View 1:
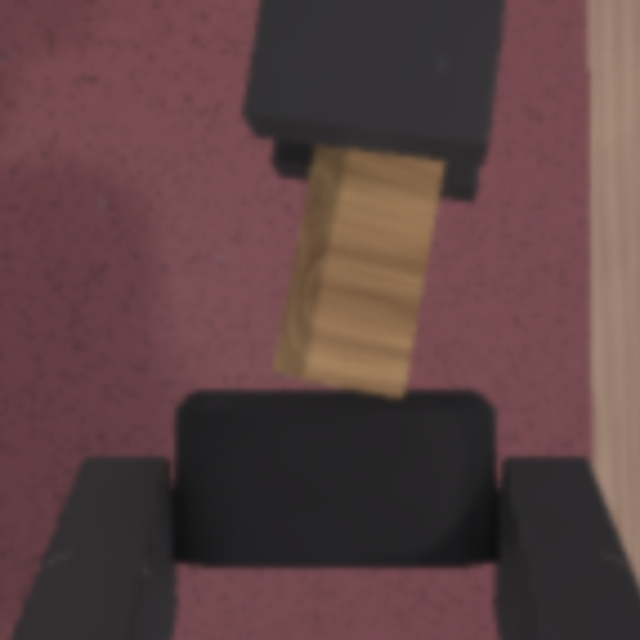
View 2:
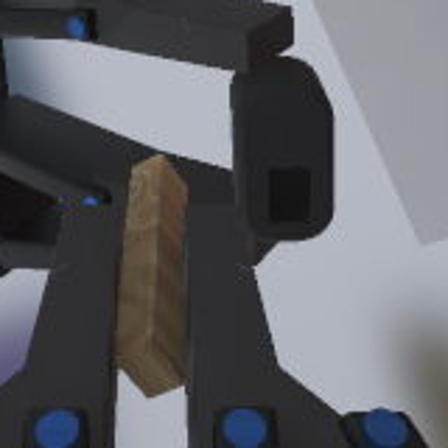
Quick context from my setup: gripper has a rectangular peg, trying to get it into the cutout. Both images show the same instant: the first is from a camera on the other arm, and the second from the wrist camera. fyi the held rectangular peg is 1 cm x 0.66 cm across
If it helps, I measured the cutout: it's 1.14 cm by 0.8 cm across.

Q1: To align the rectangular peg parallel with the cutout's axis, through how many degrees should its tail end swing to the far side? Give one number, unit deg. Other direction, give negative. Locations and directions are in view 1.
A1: 1
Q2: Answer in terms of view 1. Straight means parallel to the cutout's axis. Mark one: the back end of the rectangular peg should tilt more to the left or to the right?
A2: left
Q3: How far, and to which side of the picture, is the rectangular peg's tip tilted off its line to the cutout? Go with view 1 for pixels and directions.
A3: 11° to the left
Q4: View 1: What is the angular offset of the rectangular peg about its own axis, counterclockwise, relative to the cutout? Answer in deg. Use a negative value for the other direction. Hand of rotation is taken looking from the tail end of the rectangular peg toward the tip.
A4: 28
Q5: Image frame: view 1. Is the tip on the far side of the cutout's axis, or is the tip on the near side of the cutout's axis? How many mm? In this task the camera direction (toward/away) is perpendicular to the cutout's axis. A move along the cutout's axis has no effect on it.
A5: near side, 24 mm
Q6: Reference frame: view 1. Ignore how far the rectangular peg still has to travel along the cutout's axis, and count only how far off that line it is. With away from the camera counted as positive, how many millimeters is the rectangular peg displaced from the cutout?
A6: -24 mm
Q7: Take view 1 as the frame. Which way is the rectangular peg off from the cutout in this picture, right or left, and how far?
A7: Left, 5 mm
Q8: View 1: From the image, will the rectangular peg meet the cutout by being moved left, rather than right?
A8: No
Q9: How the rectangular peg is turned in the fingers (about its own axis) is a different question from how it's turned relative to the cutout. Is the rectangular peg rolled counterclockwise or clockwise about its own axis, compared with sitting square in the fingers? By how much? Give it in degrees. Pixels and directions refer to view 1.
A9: counterclockwise, 32°
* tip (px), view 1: (336, 384)
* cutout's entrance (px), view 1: (390, 391)
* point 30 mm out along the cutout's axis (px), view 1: (387, 113)
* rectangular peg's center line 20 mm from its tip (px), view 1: (379, 158)
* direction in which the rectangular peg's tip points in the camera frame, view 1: [-0.19, 0.96, -0.20]
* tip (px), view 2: (160, 177)
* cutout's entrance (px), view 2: (289, 196)
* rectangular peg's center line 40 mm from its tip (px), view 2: (149, 369)
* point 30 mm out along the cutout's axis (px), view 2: (318, 300)
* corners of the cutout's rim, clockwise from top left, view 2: (267, 169), (310, 167), (311, 221), (269, 223)
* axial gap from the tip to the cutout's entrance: 1 mm
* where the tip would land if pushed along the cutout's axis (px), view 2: (160, 174)
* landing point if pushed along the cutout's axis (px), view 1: (336, 398)
